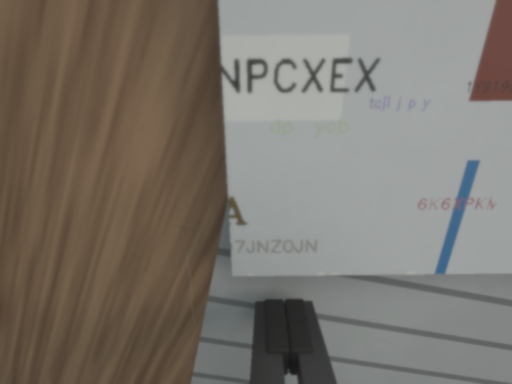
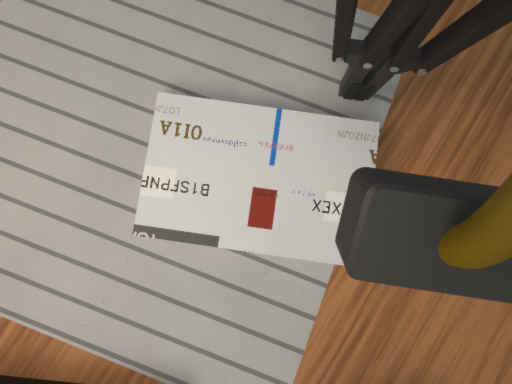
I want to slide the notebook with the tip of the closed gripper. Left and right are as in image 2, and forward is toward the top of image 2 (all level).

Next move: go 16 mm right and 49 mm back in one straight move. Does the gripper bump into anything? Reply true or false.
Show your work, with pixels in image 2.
Path of the gripper's tip: (353, 92) to (379, 161)
Height above the table: 6 mm to 6 mm
After 18 mm, a finger hits the notebook at (352, 122).
Answer: true
